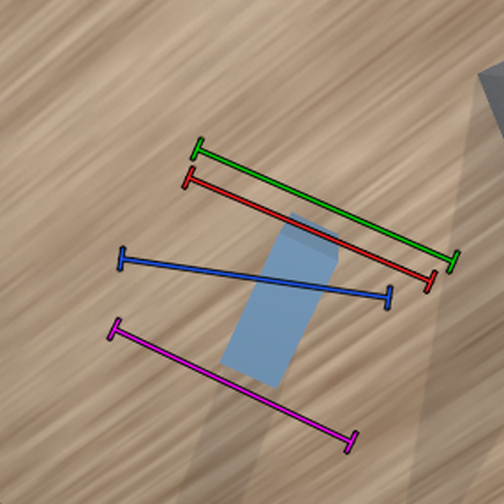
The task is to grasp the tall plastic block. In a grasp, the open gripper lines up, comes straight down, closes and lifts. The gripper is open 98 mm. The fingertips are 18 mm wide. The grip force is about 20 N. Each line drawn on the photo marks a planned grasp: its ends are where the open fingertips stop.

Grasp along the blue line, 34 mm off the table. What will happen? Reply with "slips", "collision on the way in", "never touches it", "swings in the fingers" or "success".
success
